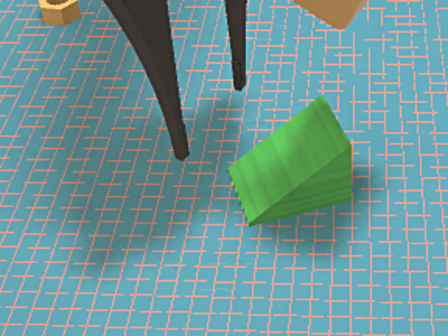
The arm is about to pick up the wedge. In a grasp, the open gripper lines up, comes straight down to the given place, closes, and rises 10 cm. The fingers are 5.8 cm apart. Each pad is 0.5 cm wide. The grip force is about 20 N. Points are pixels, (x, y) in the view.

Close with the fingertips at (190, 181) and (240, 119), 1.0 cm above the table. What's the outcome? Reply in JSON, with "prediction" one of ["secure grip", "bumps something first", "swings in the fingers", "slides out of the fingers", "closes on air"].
{"prediction": "closes on air"}
